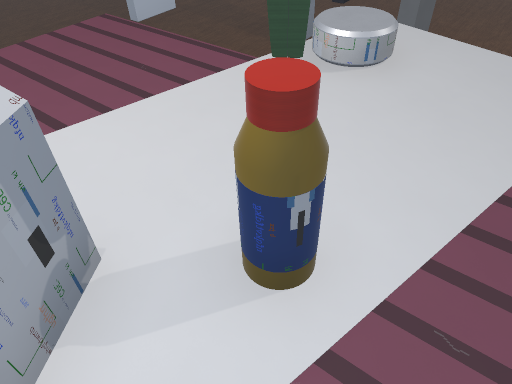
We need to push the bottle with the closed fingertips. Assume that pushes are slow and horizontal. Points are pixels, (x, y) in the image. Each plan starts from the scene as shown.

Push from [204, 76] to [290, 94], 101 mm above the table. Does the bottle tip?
Yes

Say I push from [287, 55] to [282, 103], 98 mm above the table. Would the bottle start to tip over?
Yes.
